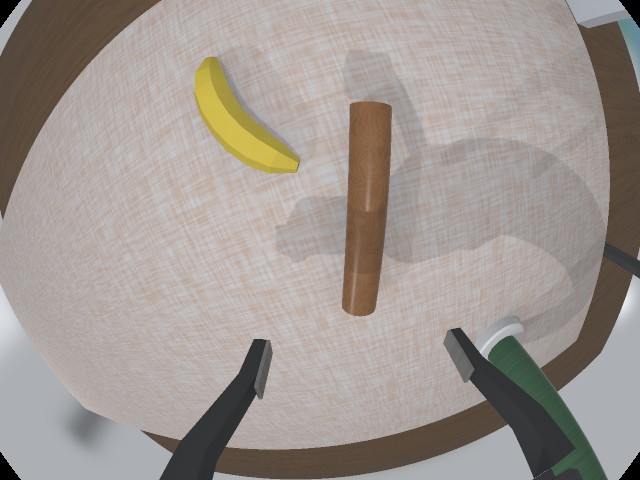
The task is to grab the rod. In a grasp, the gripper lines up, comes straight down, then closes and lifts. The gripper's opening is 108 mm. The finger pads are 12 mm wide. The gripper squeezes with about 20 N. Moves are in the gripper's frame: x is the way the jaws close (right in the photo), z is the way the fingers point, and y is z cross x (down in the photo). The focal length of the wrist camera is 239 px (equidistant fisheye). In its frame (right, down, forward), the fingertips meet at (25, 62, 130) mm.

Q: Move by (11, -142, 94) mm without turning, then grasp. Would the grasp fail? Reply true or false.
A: false
